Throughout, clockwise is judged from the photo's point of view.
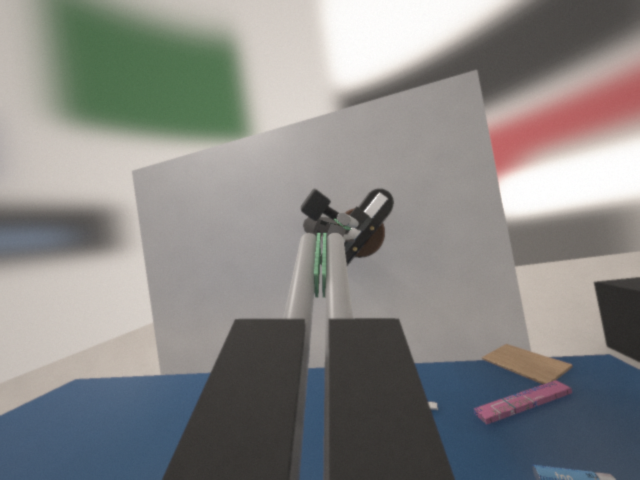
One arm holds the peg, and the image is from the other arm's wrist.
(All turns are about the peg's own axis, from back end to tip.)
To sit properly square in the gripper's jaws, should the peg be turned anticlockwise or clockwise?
clockwise
